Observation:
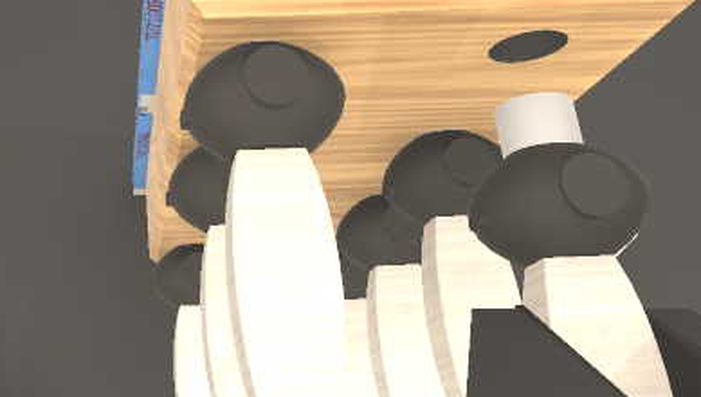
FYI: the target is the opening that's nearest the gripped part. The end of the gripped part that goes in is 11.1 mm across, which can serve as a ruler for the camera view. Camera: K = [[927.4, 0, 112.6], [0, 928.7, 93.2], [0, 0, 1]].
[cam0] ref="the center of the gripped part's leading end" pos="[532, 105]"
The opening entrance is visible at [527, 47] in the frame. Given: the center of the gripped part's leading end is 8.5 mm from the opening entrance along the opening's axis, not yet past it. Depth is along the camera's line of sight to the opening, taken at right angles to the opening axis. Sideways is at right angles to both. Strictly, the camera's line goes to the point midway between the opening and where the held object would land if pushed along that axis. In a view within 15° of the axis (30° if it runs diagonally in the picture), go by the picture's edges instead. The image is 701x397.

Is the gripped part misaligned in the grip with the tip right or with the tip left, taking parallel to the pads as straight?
Left
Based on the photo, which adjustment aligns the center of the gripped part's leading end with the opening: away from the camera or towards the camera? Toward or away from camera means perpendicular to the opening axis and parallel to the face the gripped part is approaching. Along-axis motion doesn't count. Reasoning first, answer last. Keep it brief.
Tip at [532, 105], opening at [527, 47]
Gap along the axis ≈ 8.5 mm
Pushed straight in, it lands at [520, 54]
Its miss has a component of 5.7 px away from the camera
Scale that way ≈ 2.48 px/mm
Offset = 5.7 / 2.48 = 2.3 mm
Final answer: Towards
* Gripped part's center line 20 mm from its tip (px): [562, 235]
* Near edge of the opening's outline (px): [524, 32]
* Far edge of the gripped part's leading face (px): [534, 116]
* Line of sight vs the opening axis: 68°
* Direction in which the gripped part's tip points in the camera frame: [-0.04, -0.92, 0.39]
